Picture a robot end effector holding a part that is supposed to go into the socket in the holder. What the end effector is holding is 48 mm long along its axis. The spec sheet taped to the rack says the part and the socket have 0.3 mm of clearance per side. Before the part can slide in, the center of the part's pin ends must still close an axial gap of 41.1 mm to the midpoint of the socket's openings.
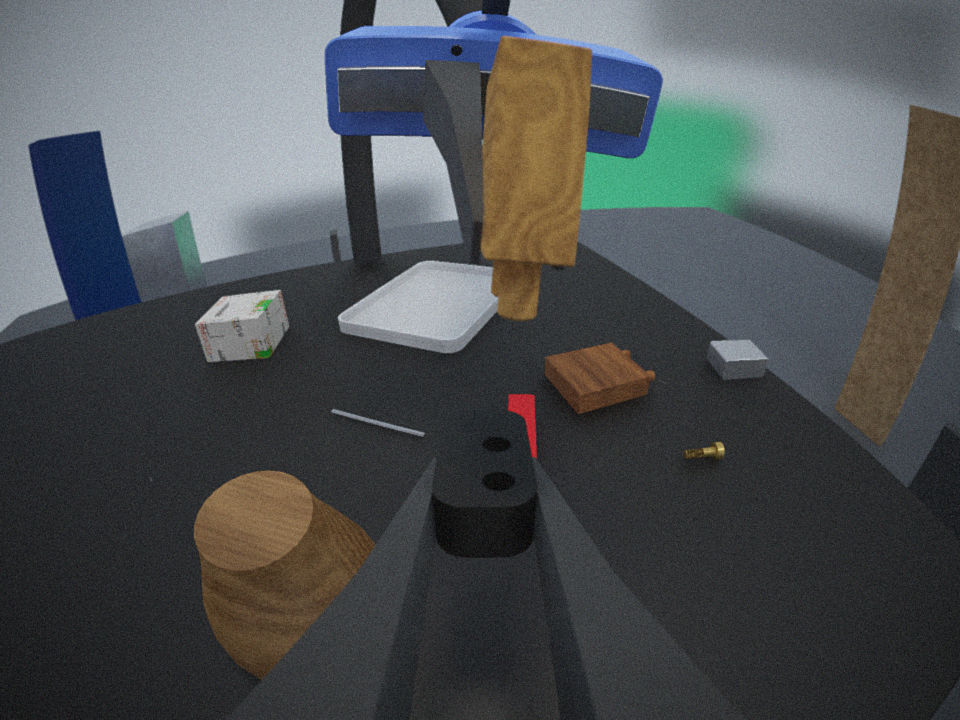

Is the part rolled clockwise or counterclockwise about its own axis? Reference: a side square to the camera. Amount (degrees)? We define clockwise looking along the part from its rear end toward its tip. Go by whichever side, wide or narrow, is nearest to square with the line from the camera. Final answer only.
Counterclockwise, 8°
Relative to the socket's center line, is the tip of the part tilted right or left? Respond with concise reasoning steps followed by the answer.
Tip at (511, 305)
30 mm back along its center line: (524, 155)
If it were straight, that would be at (510, 154)
The difference has a component of 13.9 px right
At about 5.24 px/mm, that's 13.9 / 5.24 = 2.7 mm
Its rear end leans asin(2.7 / 30) = 5° that way, so its tip points left
Answer: Left
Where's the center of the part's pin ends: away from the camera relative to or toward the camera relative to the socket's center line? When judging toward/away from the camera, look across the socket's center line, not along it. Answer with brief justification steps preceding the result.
Tip at (511, 305), socket at (497, 461)
Gap along the axis ≈ 41.1 mm
Pushed straight in, it lands at (508, 475)
Its miss has a component of 13.7 px toward the camera
Scale that way ≈ 2.3 px/mm
Offset = 13.7 / 2.3 = 6.0 mm
Answer: Toward
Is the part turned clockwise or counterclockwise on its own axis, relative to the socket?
Counterclockwise
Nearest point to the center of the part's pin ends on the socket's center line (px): (497, 298)
